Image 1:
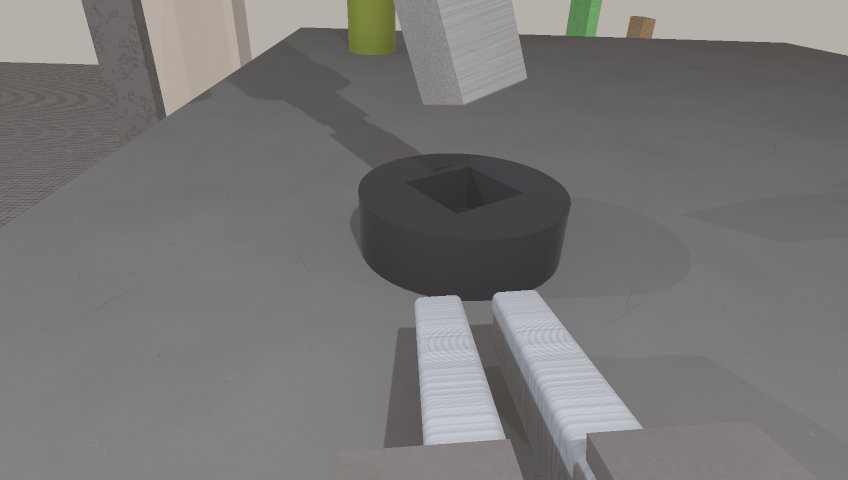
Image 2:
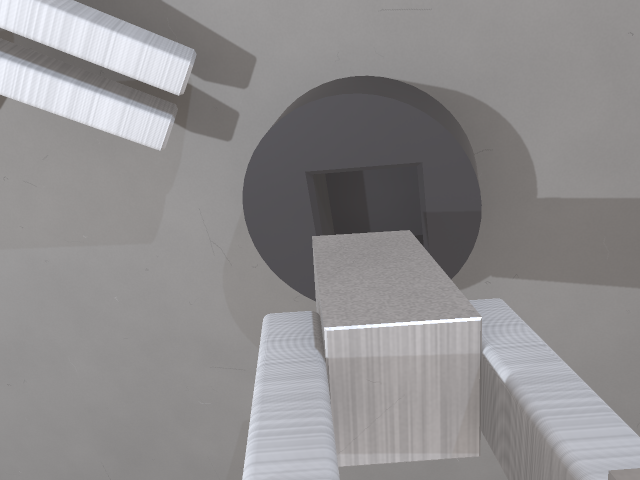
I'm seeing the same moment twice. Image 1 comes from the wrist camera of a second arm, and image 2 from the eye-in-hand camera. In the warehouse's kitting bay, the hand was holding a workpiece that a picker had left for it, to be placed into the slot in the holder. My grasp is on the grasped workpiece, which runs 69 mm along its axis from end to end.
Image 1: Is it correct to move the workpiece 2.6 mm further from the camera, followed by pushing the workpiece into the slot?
No. That move goes the wrong way. Swing the workpiece's back end 19° to the right and 3° nearer to the camera, pivoting on its tip. Twist it 5° anticlockwise, as seen from its back end. Shift the workpiece 2.6 mm nearer to the camera. Then guide it straight in.
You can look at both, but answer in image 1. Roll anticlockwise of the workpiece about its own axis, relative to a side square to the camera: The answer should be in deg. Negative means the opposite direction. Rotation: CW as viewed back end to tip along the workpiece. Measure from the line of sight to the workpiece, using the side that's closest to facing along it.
33
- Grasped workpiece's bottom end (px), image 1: [473, 93]
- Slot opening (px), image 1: [464, 184]
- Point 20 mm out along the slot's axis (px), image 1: [467, 134]
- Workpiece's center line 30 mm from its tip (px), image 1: [452, 6]
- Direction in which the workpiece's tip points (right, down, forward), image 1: [0.28, 0.87, 0.40]
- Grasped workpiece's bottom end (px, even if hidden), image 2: [362, 279]
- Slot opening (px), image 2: [369, 220]
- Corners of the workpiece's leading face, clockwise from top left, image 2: [313, 237], [407, 231], [409, 319], [318, 325]
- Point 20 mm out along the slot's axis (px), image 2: [362, 248]
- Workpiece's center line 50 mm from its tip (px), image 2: [388, 350]
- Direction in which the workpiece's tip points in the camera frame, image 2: [-0.04, -0.24, 0.97]
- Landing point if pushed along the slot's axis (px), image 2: [374, 226]
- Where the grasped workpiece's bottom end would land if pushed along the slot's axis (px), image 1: [466, 181]
